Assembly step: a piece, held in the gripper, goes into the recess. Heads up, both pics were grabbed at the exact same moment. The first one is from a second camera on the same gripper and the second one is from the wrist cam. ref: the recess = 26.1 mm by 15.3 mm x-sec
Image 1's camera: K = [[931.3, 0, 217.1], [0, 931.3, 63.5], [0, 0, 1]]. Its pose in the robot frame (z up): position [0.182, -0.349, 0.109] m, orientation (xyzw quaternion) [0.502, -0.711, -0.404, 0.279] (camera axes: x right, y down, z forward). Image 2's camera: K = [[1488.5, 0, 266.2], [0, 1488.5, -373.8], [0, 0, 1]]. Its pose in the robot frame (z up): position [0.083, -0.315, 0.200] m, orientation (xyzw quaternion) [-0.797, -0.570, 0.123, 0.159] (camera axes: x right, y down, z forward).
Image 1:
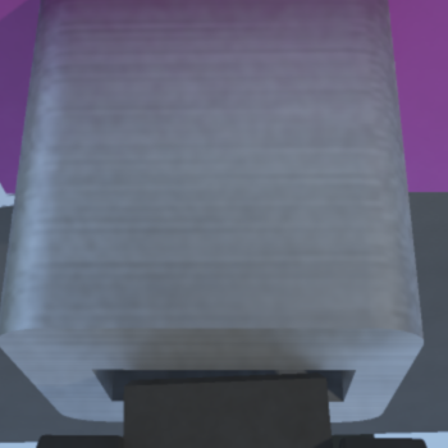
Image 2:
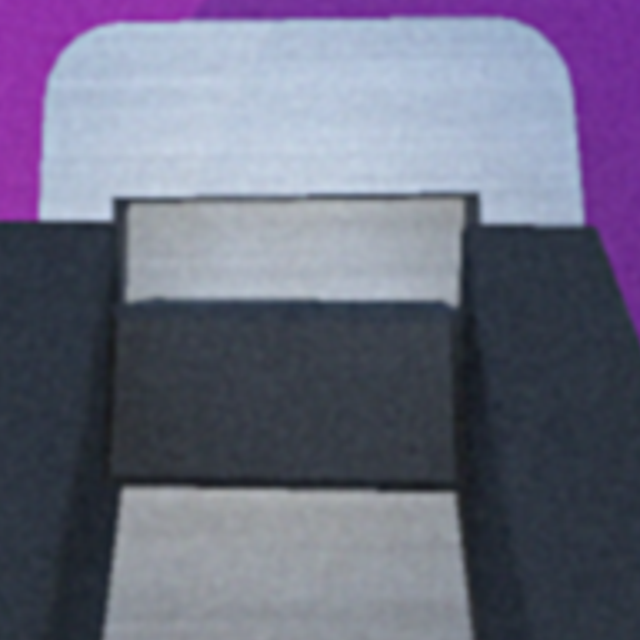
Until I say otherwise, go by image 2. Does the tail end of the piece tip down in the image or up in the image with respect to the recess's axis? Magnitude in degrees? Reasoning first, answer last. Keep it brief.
Leading end at (298, 371)
20 mm back along its center line: (283, 395)
If it were straight, that would be at (300, 395)
The difference has a component of 0.6 px down in the image
At about 20.3 px/mm, that's 0.6 / 20.3 = 0.0 mm
Its tail end leans asin(0.0 / 20) = 0° that way
So: 0 degrees

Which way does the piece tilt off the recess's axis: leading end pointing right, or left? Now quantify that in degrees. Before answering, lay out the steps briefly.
Leading end at (298, 371)
20 mm back along its center line: (283, 395)
If it were straight, that would be at (300, 395)
The difference has a component of 16.5 px left
At about 18.09 px/mm, that's 16.5 / 18.09 = 0.9 mm
Its tail end leans asin(0.9 / 20) = 3° that way, so its leading end points right
So: 3 degrees right

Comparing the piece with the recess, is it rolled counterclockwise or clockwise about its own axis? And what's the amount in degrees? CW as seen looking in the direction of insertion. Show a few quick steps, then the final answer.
Across its leading end, its midline runs from (163, 369) to (434, 373)
Matched to the recess, that would run from (163, 372) to (434, 369)
So it's rolled about 1° clockwise
So: 1 degree clockwise

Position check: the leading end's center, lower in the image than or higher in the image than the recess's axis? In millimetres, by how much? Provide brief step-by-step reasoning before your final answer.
Leading end at (298, 371), recess at (298, 312)
Gap along the axis ≈ 0.6 mm
Pushed straight in, it lands at (298, 370)
Its miss has a component of 57.8 px down in the image
Scale that way ≈ 16.19 px/mm
Offset = 57.8 / 16.19 = 3.6 mm
So: 3.6 mm lower

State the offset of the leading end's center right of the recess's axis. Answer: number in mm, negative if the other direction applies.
0.0
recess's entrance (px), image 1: (225, 386)
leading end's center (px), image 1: (225, 384)
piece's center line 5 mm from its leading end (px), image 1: (227, 436)
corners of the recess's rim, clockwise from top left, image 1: (91, 369), (356, 369), (343, 402), (111, 401)
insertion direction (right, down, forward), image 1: [0.01, -0.86, 0.52]
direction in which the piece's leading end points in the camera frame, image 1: [-0.04, -0.85, 0.52]
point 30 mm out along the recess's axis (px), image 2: (301, 331)
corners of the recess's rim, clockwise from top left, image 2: (112, 197), (480, 191), (496, 435), (106, 441)
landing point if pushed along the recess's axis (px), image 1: (225, 379)
